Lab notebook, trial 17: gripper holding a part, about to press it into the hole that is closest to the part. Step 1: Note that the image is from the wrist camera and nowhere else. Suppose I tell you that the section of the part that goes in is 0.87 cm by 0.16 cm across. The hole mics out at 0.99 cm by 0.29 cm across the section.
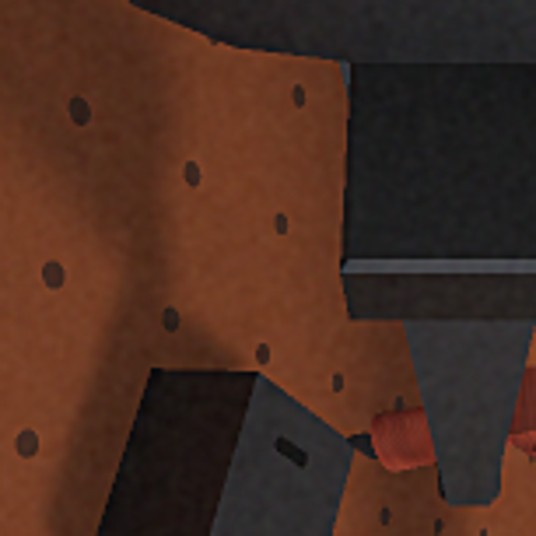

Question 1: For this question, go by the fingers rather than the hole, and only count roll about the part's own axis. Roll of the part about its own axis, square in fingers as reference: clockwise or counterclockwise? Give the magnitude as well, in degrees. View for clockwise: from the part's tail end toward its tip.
Counterclockwise, 2°

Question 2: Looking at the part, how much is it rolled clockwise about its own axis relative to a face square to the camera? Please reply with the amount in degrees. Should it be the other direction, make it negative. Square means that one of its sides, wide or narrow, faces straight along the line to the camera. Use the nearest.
+25

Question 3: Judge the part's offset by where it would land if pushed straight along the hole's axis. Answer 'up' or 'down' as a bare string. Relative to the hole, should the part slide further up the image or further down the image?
down

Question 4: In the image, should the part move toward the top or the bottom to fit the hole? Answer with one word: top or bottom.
bottom

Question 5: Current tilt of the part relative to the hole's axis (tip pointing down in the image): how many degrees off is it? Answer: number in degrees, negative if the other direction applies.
+13

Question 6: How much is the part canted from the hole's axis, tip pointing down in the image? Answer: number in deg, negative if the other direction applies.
+13
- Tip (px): (360, 447)
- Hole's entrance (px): (291, 452)
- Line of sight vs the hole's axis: 53°
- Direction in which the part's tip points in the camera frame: [-0.91, 0.16, 0.39]
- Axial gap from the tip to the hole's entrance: 14 mm
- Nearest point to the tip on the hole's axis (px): (361, 456)
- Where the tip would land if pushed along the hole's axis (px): (290, 443)
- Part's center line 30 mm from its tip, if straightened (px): (522, 458)
